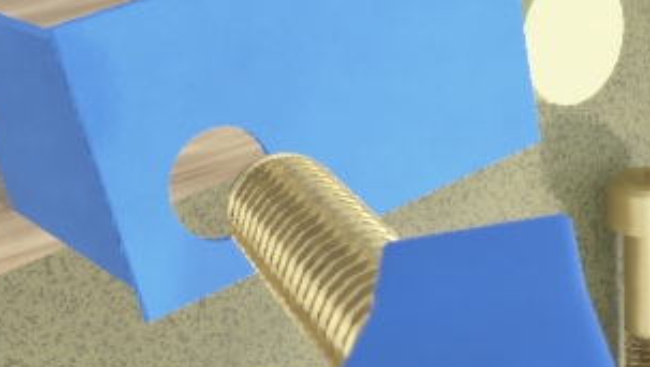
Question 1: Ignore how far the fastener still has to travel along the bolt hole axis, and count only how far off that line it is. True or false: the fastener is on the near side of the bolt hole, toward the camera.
False

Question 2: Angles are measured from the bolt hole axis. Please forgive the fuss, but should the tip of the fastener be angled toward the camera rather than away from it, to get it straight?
Yes

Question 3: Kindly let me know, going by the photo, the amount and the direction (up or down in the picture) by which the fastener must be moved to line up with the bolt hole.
Down, 0.6 mm

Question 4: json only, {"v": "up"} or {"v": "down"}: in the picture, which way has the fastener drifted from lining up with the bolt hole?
{"v": "up"}

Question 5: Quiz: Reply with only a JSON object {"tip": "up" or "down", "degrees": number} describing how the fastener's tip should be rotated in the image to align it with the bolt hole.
{"tip": "down", "degrees": 10}

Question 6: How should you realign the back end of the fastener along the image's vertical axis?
Tilt it up

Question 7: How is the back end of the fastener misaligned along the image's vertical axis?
Tilted down
